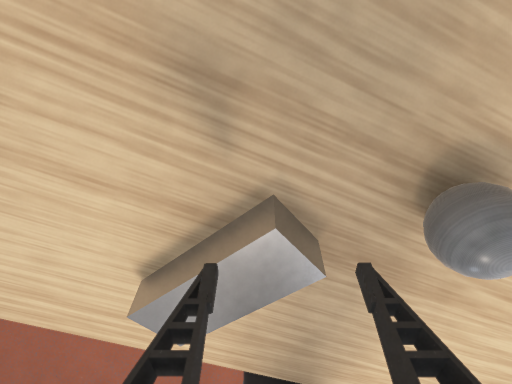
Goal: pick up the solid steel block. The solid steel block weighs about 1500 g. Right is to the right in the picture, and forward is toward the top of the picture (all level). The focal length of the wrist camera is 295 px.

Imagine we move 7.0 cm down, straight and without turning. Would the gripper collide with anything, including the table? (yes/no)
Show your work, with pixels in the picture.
Path of the gripper's tip: (286, 267) to (278, 181)
Height above the table: 5.7 cm to -1.3 cm
After 5.8 cm, a finger hits the table at (340, 188).
Answer: yes

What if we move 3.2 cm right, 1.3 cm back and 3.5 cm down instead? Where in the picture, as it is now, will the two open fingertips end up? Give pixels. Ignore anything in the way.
(283, 235) and (391, 235)

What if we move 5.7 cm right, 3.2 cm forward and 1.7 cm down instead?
(350, 188) and (494, 186)

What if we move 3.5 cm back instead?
(223, 314) and (342, 313)

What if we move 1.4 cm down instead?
(221, 246) and (348, 245)

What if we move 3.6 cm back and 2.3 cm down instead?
(227, 279) and (333, 278)

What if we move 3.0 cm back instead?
(222, 308) and (344, 307)
